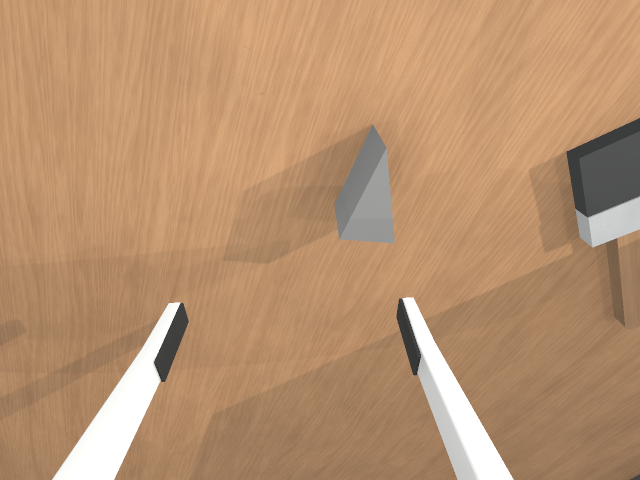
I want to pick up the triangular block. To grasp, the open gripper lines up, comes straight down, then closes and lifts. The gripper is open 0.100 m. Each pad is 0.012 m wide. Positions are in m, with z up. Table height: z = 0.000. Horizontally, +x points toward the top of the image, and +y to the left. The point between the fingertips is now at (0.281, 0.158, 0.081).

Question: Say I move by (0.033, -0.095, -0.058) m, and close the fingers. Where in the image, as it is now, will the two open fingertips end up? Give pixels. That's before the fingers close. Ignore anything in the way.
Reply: (373, 193) and (547, 191)

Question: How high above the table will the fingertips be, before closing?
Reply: 0.023 m

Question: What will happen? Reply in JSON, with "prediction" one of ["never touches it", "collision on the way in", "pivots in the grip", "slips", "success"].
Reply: {"prediction": "collision on the way in"}
